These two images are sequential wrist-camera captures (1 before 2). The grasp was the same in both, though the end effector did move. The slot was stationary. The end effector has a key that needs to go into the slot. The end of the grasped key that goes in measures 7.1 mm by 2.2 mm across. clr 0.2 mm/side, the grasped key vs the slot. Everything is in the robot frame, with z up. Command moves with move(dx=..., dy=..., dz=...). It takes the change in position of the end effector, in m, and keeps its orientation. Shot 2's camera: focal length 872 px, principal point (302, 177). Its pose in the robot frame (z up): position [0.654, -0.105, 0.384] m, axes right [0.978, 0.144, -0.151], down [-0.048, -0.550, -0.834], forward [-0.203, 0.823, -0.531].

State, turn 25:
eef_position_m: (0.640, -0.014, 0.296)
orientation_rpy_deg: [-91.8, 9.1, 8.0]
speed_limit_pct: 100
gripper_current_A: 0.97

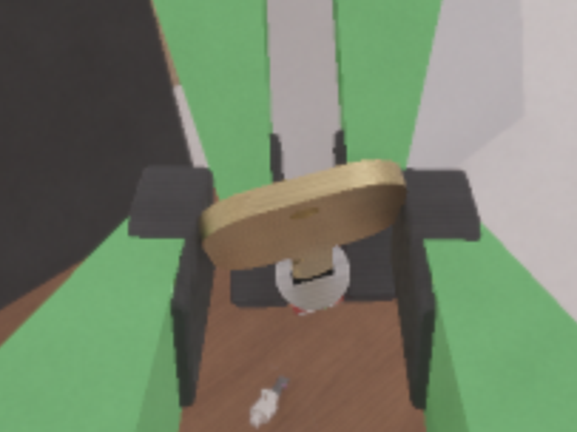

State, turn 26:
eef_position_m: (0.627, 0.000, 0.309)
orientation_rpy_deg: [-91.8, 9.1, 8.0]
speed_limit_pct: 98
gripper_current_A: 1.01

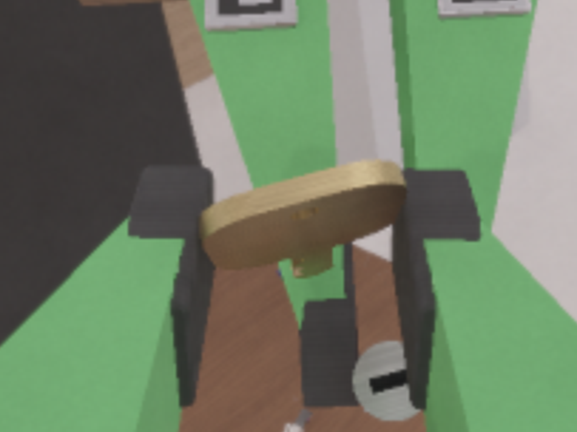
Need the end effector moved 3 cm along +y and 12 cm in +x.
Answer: move(dx=0.120, dy=0.030, dz=0.000)
